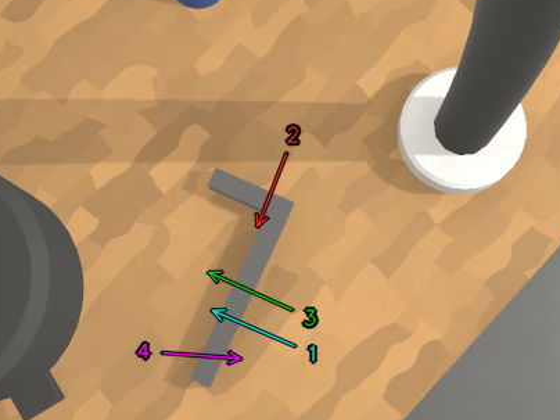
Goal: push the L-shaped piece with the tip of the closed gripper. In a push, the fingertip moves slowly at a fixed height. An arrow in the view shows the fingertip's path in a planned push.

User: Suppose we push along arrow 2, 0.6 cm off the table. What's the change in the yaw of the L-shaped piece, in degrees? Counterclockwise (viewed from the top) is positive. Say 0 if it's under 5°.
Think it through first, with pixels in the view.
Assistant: The push goes from [286, 153] to [257, 226].
In the view, it goes mostly down.
The center of mass is at [242, 265].
The push's line passes through the center of mass.
Pushing down, through the center of mass, slides it with almost no turn.
Answer: 0
